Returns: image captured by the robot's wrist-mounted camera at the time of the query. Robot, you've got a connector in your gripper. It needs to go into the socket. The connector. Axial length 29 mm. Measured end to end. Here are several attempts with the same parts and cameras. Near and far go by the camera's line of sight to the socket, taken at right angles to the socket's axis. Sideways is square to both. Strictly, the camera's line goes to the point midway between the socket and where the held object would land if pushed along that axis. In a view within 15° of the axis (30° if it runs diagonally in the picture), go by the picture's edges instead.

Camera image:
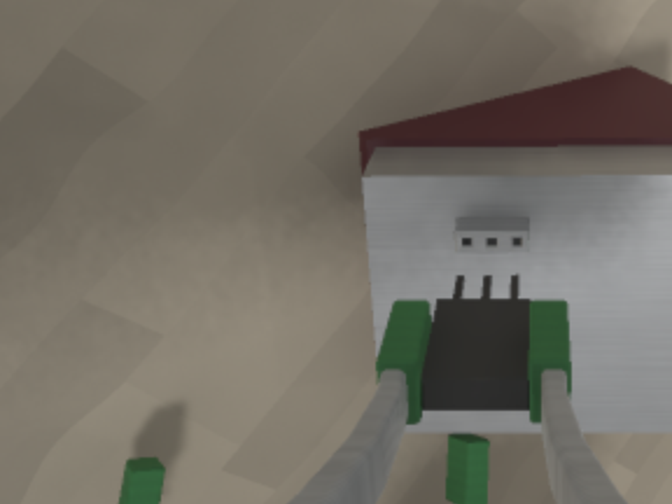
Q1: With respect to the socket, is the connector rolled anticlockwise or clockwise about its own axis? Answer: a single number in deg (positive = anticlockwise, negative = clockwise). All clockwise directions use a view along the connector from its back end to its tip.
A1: 0
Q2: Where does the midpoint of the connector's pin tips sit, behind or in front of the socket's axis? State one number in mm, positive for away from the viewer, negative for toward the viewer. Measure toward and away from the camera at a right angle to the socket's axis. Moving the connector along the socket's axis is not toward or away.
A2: 0.0

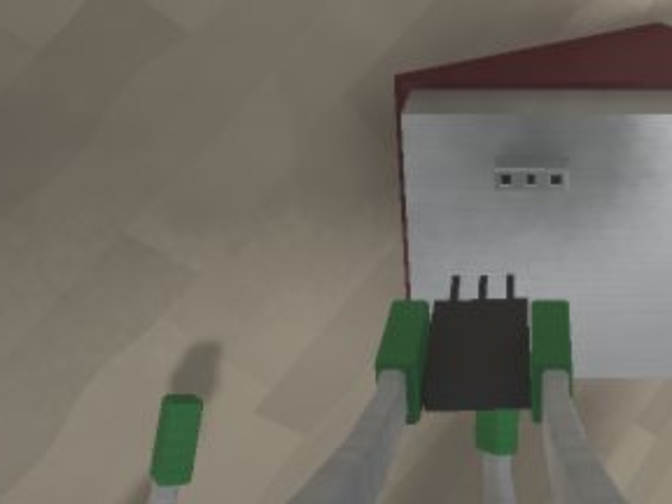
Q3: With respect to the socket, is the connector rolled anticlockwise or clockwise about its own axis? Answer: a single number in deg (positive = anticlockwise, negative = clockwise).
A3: 1
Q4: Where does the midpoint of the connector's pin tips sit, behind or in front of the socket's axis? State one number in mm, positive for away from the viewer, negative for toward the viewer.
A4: 12.7

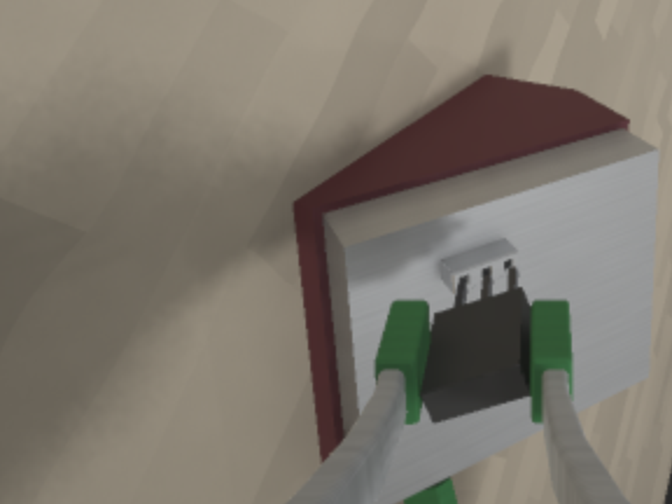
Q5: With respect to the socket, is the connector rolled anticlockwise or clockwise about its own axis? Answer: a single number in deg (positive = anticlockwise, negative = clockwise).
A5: 19
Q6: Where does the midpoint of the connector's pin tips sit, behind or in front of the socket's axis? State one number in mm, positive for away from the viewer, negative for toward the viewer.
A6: -6.9

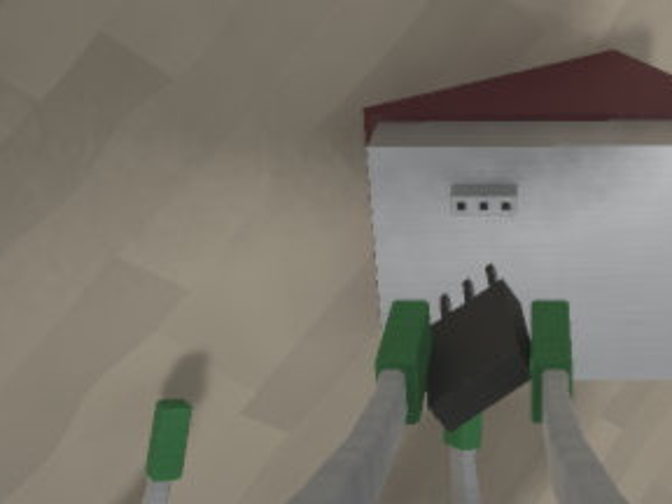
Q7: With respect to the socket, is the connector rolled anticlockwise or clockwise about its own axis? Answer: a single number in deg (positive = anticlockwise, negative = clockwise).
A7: 31
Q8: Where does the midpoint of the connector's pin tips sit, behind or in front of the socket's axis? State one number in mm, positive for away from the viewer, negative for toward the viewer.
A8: -1.5

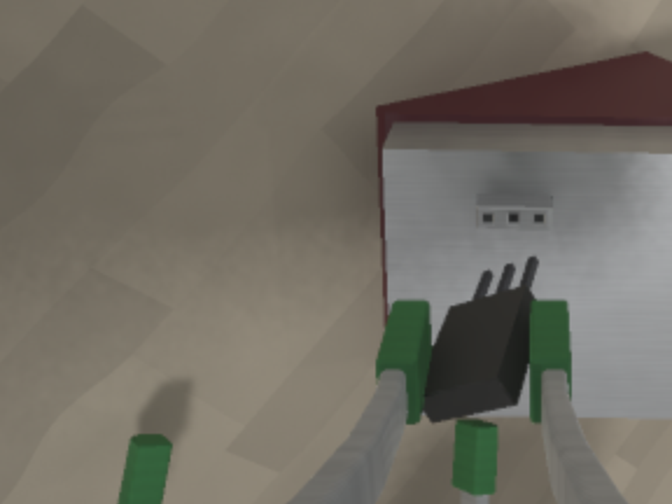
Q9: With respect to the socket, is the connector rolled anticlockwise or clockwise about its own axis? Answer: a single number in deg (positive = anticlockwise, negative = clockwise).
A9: 31
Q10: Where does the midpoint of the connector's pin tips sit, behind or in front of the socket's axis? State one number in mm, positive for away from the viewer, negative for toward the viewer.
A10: 3.5

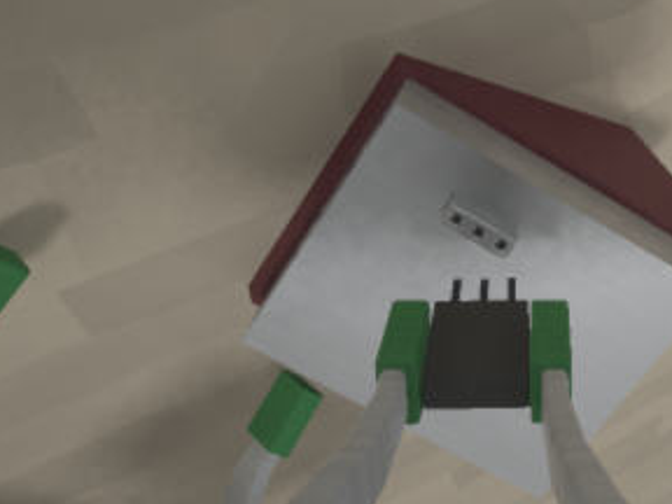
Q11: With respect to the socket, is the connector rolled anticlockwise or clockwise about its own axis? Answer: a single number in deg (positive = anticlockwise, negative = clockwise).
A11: 34
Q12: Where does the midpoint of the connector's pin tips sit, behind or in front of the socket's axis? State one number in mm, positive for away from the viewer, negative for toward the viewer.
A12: 6.4
